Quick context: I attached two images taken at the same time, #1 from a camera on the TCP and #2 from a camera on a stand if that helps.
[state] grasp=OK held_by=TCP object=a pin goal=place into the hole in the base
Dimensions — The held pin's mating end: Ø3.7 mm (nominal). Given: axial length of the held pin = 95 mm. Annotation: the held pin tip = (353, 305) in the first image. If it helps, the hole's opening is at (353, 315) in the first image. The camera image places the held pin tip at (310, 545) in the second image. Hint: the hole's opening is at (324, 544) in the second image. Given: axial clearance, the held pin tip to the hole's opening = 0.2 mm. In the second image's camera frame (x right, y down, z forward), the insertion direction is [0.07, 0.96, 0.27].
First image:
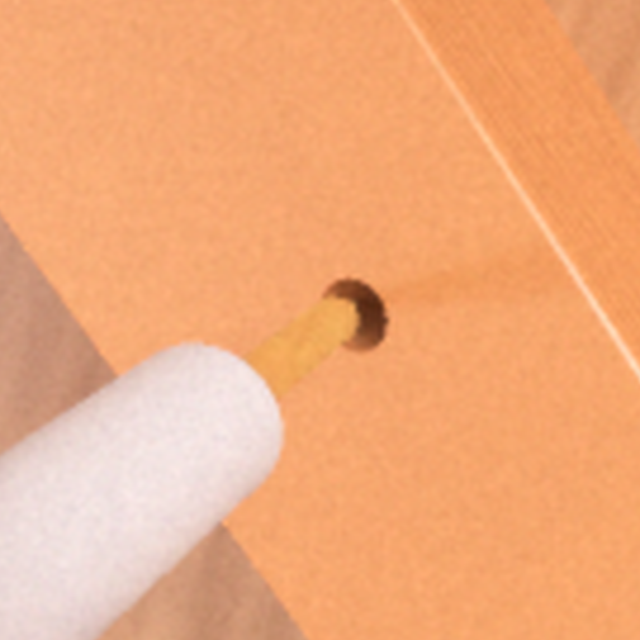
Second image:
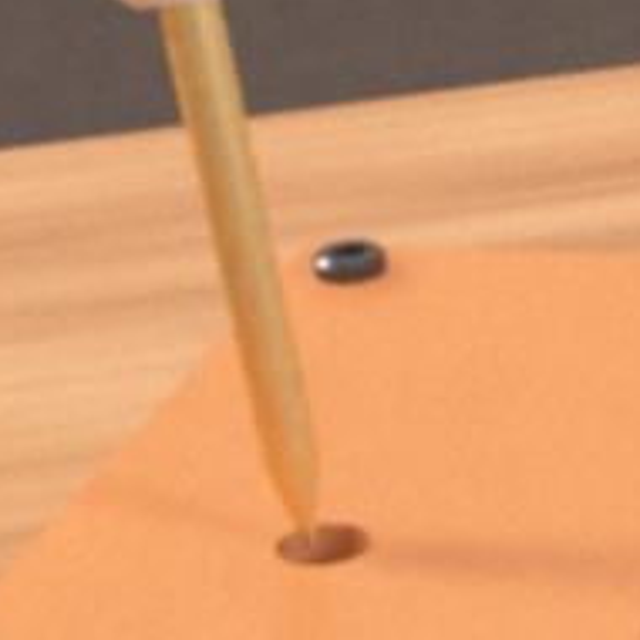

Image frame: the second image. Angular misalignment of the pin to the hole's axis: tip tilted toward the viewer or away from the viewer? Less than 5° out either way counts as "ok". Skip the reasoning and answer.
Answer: toward
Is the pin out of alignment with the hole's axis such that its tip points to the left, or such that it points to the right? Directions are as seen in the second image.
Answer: right
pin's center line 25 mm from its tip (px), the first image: (259, 379)
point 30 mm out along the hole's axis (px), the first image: (153, 405)
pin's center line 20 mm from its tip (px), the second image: (240, 234)
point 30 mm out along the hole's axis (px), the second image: (278, 87)
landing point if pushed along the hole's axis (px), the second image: (311, 548)
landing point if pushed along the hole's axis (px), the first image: (354, 305)
